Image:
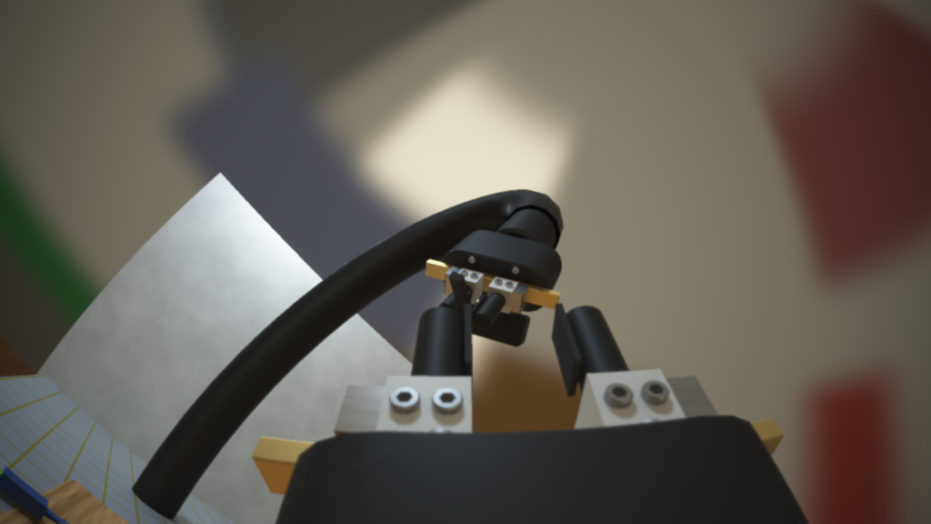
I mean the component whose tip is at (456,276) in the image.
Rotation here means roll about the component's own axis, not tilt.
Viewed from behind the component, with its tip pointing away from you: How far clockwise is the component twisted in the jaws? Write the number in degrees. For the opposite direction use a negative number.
-10
